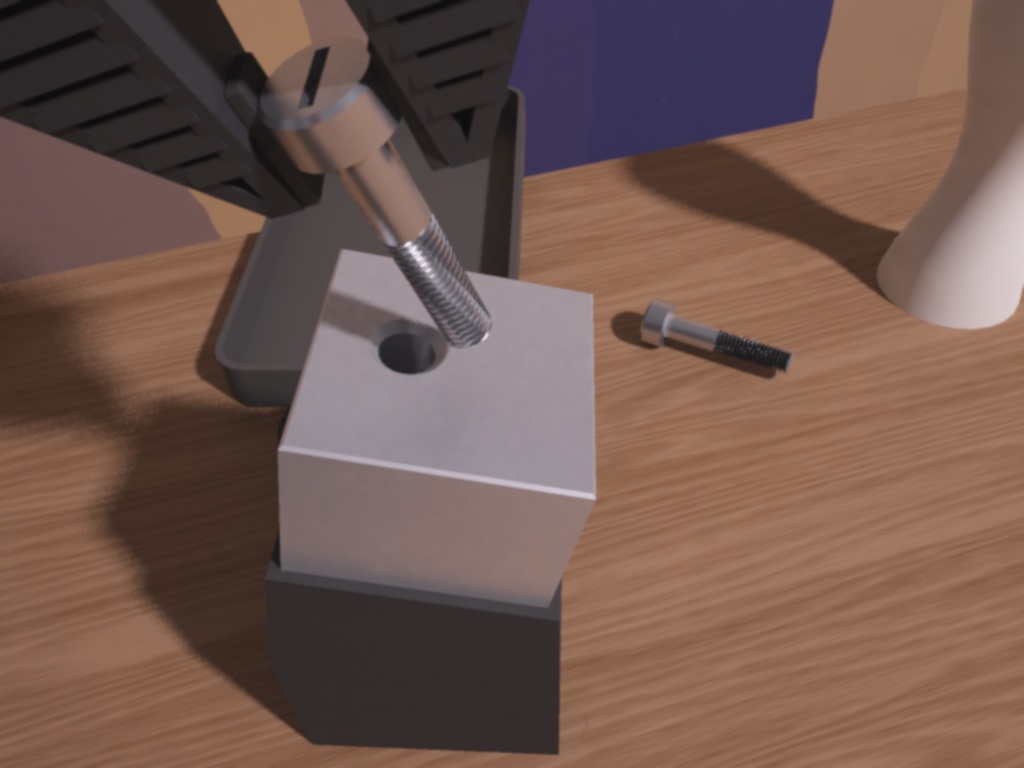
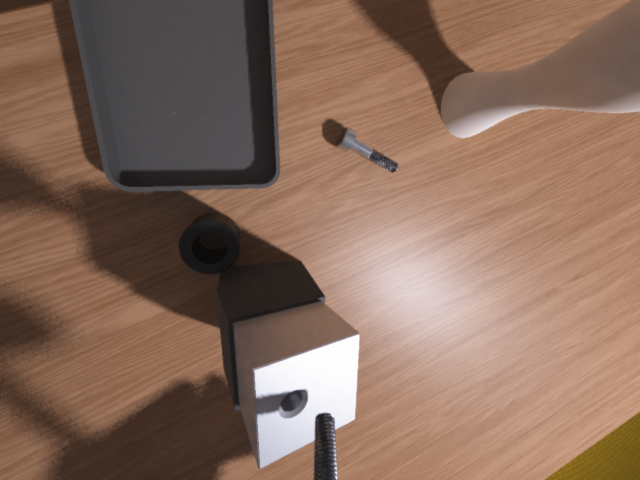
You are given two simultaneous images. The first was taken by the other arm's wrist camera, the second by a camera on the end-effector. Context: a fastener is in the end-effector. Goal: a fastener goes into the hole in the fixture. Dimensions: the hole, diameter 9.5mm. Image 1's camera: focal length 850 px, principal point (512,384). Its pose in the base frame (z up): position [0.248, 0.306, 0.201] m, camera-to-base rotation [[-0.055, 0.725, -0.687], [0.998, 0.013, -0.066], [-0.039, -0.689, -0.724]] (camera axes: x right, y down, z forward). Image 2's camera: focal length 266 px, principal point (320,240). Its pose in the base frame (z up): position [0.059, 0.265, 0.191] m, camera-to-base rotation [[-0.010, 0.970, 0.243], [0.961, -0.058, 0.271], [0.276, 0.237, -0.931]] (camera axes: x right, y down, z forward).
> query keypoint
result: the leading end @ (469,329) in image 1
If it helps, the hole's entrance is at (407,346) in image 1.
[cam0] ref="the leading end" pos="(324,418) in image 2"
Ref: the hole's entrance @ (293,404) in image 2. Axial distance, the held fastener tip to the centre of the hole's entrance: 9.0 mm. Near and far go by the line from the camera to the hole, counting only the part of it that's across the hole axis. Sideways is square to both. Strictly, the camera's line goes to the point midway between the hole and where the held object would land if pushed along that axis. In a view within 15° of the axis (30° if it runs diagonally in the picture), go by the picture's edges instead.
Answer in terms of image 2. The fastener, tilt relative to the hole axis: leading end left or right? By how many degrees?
30° right
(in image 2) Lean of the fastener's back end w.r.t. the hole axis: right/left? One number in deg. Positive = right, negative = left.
-30
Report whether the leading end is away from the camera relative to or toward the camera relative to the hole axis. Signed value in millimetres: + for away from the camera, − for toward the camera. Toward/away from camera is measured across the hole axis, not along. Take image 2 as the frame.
+6
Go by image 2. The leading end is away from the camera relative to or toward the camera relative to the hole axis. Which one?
away
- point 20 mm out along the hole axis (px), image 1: (420,251)
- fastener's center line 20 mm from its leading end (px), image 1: (417,244)
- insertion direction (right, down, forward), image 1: [-0.18, 0.67, 0.72]
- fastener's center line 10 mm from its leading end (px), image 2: (325,446)
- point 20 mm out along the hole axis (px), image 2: (317,448)
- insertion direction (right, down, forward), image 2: [-0.48, -0.22, 0.85]
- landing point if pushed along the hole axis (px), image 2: (314,401)
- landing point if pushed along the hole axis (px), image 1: (461,369)
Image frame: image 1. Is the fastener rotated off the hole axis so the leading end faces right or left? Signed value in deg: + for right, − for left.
+28
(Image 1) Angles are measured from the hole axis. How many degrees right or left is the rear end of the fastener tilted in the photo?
28° left.
